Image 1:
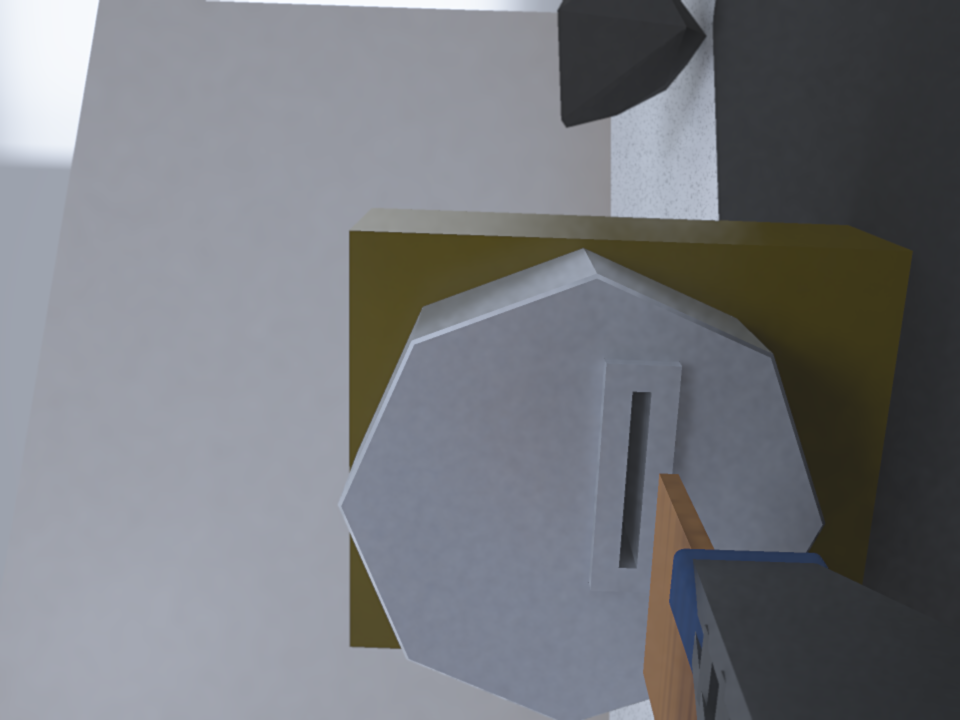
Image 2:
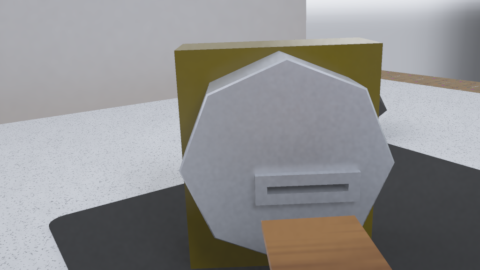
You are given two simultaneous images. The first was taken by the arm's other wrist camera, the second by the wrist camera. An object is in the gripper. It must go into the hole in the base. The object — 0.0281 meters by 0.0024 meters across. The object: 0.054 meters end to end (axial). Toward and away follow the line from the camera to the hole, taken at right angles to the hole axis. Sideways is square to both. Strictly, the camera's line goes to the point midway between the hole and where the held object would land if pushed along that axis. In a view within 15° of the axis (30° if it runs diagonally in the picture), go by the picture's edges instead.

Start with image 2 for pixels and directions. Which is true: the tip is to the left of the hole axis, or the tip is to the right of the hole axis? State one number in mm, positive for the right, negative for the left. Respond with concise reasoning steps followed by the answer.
Tip at (307, 221), hole at (307, 189)
Gap along the axis ≈ 22.1 mm
Pushed straight in, it lands at (296, 191)
Its miss has a component of 11.0 px to the left
Scale that way ≈ 2.87 px/mm
Offset = 11.0 / 2.87 = 3.8 mm
=> -3.8

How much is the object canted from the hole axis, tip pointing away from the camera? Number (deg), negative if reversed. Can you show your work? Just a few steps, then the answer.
If it were straight, the object would be seen about 30° from end-on
It's seen about 30° from end-on
Its back end leans 30 - 30 = 0°
=> 0

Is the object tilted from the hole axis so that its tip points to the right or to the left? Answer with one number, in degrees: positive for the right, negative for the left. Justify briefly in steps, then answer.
Tip at (307, 221)
20 mm back along its center line: (324, 257)
If it were straight, that would be at (321, 258)
The difference has a component of 2.7 px to the right
At about 3.93 px/mm, that's 2.7 / 3.93 = 0.7 mm
Its back end leans asin(0.7 / 20) = 2° that way, so its tip points to the left
=> -2
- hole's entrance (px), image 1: (634, 482)
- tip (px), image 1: (660, 575)
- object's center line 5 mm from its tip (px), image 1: (665, 593)
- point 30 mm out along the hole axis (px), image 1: (667, 577)
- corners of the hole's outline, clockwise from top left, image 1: (632, 391), (651, 392), (636, 568), (618, 567)
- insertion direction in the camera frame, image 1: [0.02, -0.27, 0.96]
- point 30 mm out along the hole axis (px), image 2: (326, 232)
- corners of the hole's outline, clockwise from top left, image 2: (267, 186), (348, 183), (348, 191), (267, 194)
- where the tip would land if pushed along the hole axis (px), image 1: (637, 506)

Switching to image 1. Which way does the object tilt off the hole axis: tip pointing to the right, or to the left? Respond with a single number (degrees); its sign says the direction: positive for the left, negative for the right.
0
